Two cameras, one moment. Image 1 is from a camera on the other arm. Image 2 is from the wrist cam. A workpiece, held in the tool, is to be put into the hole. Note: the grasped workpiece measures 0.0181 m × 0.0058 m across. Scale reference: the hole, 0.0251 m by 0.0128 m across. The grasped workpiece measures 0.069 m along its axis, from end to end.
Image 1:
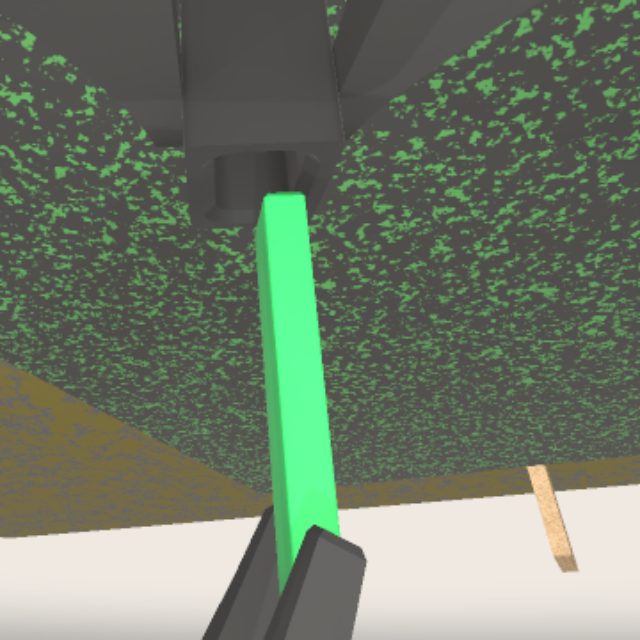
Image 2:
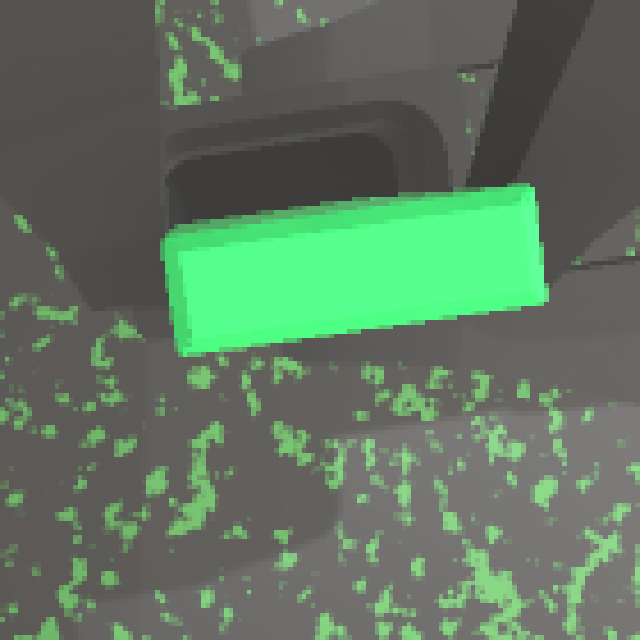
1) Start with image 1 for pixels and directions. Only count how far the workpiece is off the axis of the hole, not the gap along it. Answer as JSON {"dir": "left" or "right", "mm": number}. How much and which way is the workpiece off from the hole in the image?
{"dir": "right", "mm": 3}
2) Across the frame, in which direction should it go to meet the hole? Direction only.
left
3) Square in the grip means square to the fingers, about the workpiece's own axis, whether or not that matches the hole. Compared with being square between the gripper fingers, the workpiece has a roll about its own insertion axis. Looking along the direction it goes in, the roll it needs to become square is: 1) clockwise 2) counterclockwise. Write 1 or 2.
1
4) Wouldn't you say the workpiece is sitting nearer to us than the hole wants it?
No
